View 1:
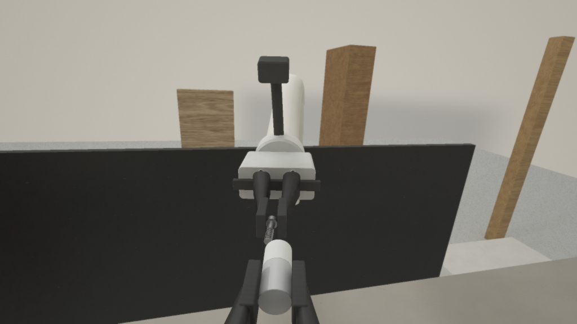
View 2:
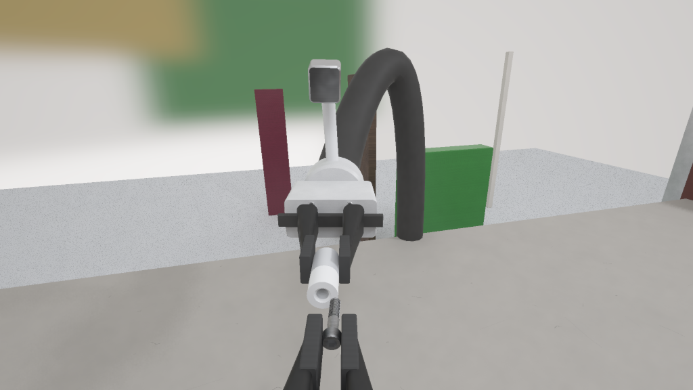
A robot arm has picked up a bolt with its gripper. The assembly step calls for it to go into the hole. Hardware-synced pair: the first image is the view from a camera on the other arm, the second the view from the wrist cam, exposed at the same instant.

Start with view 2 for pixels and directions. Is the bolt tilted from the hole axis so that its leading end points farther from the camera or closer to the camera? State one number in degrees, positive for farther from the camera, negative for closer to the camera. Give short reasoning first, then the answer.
If it were straight, the bolt would be seen about 37° from end-on
It's seen about 39° from end-on
Its back end leans 39 - 37 = 2° farther from the camera, so its leading end points closer to the camera
Final answer: -2
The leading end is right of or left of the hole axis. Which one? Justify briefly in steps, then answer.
Leading end at [335, 301], hole at [322, 295]
Gap along the axis ≈ 7.6 mm
Pushed straight in, it lands at [335, 293]
Its miss has a component of 13.1 px right
Scale that way ≈ 1.74 px/mm
Offset = 13.1 / 1.74 = 7.5 mm
Final answer: right
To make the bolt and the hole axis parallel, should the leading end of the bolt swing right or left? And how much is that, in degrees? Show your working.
Leading end at [335, 301]
20 mm back along its center line: [332, 328]
If it were straight, that would be at [334, 327]
The difference has a component of 1.2 px left
At about 2.04 px/mm, that's 1.2 / 2.04 = 0.6 mm
Its back end leans asin(0.6 / 20) = 2° that way, so its leading end points right
Final answer: left, 2°
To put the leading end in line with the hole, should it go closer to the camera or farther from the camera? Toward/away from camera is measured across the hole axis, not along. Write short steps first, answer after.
View 2: leading end at [335, 301], hole at [322, 295]
View 1: leading end at [268, 241], hole at [278, 250]
Let g be the gap along the axis, d the offset away from view 2's camera, and s the offset to the right in view 2
s ≈ 7.5 mm
In view 2 it looks 2.6 mm out along the axis: 0.59 g + 0.81 d - 0.03 s = 2.6
In view 1 it looks 5.6 mm out along the axis: 0.62 g - 0.78 d - 0.11 s = 5.6
Solving: g = 7.7 mm, d = -2.1 mm
Final answer: farther
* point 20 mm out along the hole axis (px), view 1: [279, 233]
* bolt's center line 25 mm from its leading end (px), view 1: [271, 223]
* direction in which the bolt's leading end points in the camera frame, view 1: [-0.04, 0.30, -0.95]
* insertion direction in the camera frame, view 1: [-0.01, 0.33, -0.94]
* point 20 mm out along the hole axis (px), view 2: [319, 319]
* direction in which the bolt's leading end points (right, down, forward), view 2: [0.03, -0.34, 0.94]
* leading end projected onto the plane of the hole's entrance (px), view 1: [267, 248]
